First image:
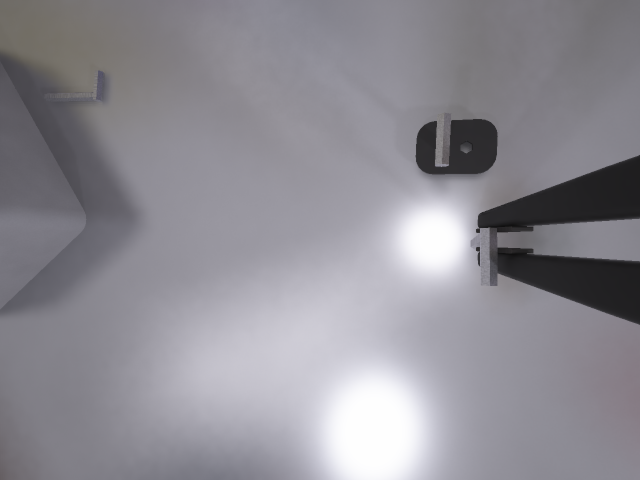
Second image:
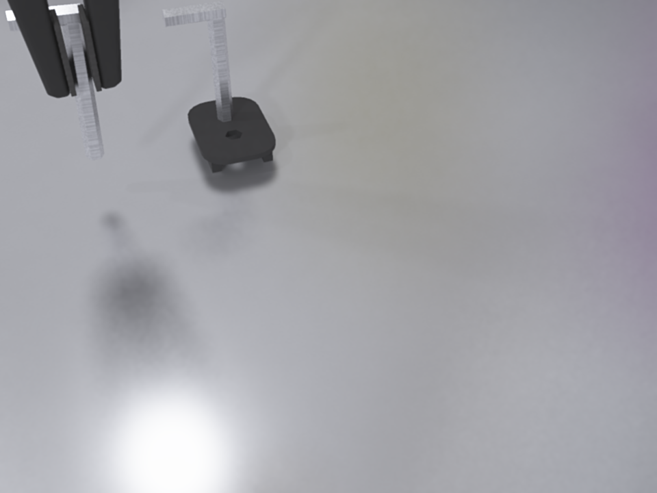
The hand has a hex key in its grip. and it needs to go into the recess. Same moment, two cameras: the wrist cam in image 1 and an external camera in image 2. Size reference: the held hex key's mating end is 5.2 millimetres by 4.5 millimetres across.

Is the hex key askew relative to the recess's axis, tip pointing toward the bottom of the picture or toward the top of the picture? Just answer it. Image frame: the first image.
Down
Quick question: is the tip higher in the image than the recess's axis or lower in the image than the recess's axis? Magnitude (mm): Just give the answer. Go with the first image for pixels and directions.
Lower, 41.7 mm
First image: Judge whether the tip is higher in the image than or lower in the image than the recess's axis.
Lower
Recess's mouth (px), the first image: (466, 146)
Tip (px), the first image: (476, 243)
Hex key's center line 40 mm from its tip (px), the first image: (487, 237)
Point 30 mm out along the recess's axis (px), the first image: (473, 126)
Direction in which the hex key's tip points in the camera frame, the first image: [0.31, 0.06, 0.95]
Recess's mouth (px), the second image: (233, 134)
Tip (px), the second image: (95, 156)
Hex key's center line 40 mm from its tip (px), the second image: (72, 22)
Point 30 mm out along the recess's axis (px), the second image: (225, 46)
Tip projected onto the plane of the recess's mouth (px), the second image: (99, 171)
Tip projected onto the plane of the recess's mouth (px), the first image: (474, 243)
